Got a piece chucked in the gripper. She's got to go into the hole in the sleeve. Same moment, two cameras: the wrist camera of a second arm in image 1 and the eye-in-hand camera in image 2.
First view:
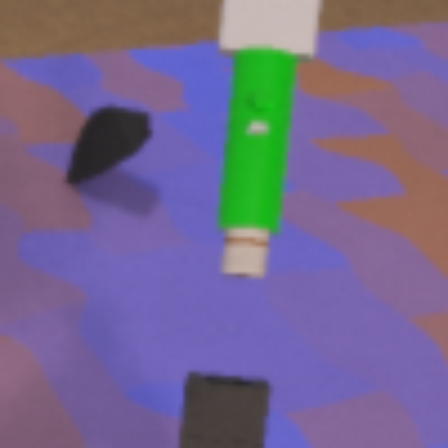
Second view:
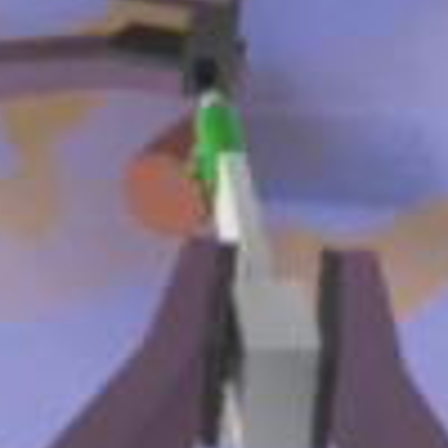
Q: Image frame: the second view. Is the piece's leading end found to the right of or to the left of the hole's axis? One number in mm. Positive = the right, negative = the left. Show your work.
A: Tip at (212, 106), hole at (206, 71)
Gap along the axis ≈ 11.2 mm
Pushed straight in, it lands at (219, 74)
Its miss has a component of 13.5 px to the right
Scale that way ≈ 6.49 px/mm
Offset = 13.5 / 6.49 = 2.1 mm
=> 2.1
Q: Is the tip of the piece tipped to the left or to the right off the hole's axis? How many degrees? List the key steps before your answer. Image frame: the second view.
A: Tip at (212, 106)
50 mm back along its center line: (257, 306)
If it were straight, that would be at (172, 304)
The difference has a component of 83.6 px to the right
At about 8.96 px/mm, that's 83.6 / 8.96 = 9.3 mm
Its tail end leans asin(9.3 / 50) = 11° that way, so its tip points to the left
=> left, 11°
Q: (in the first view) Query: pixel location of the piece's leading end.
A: (243, 275)
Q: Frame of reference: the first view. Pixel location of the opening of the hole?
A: (228, 380)
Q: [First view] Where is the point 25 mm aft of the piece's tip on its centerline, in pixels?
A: (267, 42)
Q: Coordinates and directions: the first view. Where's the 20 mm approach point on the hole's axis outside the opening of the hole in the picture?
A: (248, 191)
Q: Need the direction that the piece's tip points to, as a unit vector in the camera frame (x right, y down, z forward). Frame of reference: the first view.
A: [-0.10, 0.99, 0.02]
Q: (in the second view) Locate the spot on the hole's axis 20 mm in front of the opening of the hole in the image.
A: (192, 130)
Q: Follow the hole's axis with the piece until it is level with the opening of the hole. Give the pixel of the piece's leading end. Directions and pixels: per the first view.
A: (232, 378)
